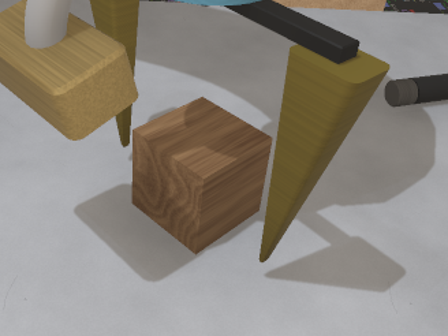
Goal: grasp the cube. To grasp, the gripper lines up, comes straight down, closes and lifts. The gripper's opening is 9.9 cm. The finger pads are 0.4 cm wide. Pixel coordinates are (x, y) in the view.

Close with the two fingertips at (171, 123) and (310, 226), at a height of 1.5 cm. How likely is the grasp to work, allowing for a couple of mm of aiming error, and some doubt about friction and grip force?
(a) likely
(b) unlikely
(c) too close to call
c
